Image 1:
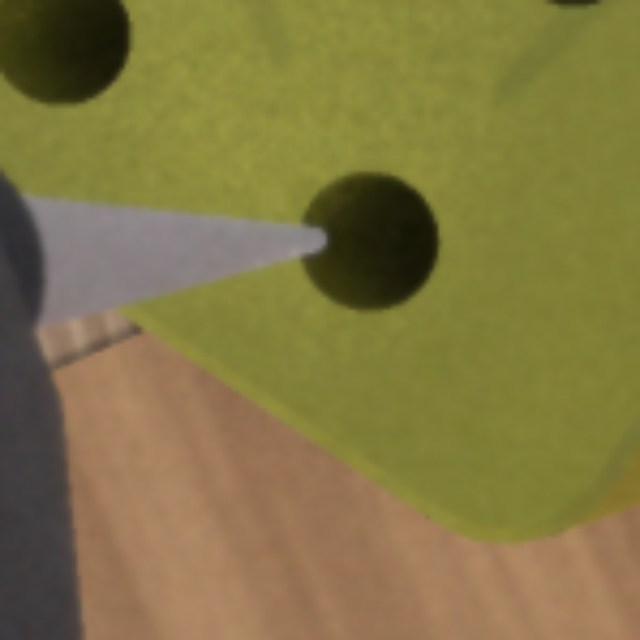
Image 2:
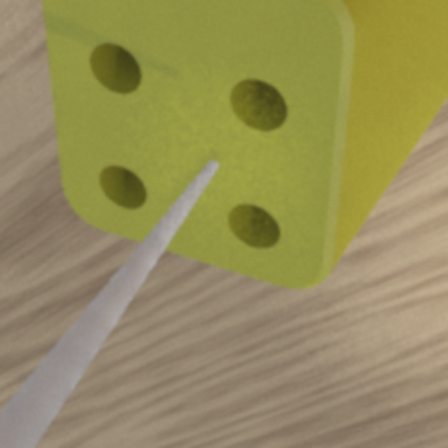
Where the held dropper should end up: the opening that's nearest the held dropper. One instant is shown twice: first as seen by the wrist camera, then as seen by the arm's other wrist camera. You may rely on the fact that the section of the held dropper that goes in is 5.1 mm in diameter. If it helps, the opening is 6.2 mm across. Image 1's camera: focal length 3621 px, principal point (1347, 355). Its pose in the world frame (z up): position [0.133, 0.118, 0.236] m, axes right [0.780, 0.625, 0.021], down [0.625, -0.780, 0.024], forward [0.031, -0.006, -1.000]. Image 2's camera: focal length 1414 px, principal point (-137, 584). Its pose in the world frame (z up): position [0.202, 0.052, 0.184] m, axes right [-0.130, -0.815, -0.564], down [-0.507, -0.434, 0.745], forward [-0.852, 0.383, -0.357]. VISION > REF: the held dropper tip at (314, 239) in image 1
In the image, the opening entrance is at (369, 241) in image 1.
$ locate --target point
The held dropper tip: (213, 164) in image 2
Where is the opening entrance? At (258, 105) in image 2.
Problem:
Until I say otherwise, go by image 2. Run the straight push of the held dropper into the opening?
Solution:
Yes. It's lined up and straight, so guide it straight in.
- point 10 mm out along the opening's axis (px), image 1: (308, 239)
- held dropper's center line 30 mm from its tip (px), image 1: (88, 257)
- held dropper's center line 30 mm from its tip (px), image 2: (58, 373)
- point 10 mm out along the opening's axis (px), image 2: (210, 169)
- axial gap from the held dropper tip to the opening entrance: 0.0093 m
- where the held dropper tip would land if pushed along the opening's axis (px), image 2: (258, 105)
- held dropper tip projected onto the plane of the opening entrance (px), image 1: (369, 241)
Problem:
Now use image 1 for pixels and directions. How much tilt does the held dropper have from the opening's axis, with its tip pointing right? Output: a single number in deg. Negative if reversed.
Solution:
-1
